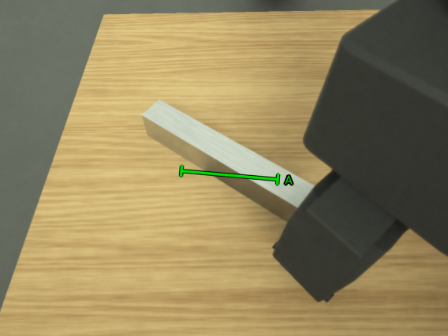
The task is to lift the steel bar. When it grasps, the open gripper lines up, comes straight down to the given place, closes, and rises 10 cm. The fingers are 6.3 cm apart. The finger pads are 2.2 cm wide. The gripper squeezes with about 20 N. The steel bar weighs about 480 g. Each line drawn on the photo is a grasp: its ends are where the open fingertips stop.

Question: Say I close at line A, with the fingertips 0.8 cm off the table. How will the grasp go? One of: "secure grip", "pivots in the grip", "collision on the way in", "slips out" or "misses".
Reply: collision on the way in
